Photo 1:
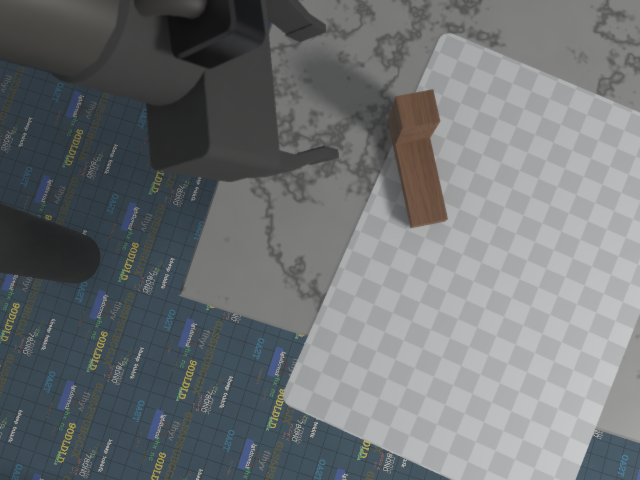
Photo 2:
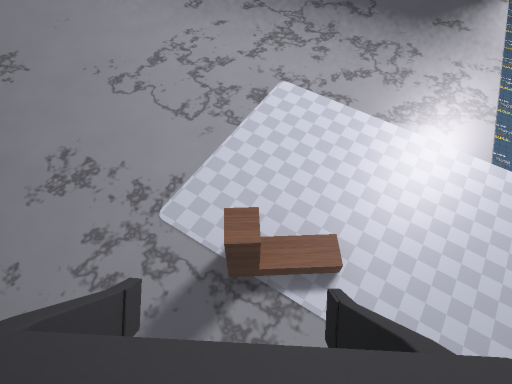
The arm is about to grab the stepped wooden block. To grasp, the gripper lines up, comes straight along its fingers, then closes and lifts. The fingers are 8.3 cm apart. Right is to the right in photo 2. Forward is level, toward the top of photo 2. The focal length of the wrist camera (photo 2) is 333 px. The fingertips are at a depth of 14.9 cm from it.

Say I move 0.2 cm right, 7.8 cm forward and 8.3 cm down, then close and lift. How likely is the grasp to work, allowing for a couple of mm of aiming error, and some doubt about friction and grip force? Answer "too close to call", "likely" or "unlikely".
likely

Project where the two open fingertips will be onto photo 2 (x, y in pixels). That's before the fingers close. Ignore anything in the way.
(191, 234) and (296, 239)

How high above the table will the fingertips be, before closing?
5.0 cm

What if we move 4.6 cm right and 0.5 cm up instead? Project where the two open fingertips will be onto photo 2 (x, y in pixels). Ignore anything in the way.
(244, 300) and (434, 310)

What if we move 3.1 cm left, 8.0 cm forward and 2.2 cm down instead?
(125, 185) and (255, 192)
